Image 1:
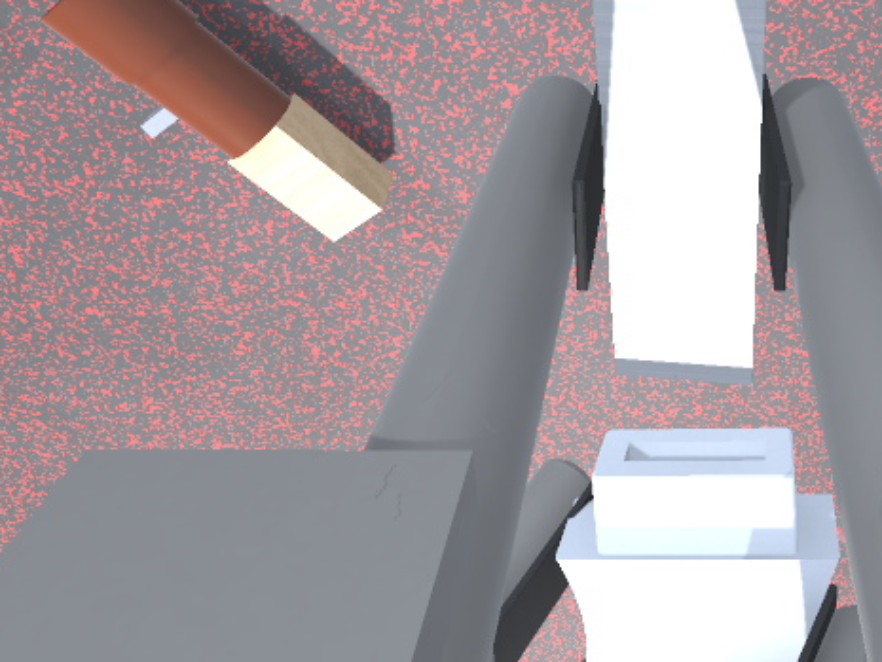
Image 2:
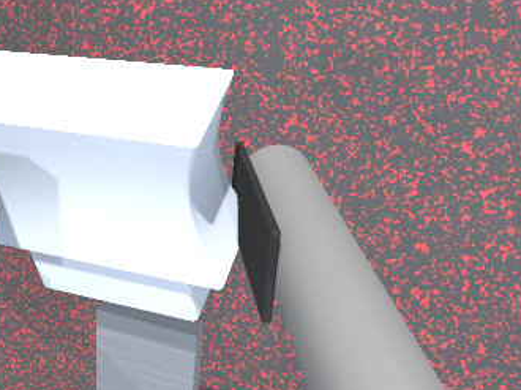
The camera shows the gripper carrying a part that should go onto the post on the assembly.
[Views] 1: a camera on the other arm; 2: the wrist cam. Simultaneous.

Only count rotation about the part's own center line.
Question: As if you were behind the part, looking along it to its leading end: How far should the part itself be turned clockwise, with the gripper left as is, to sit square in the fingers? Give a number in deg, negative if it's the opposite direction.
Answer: -23

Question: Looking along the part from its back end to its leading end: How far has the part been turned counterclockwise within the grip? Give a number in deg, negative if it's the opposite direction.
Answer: -23

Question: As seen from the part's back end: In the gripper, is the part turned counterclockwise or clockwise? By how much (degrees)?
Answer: 23 degrees clockwise

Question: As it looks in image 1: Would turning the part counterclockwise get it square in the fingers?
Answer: no
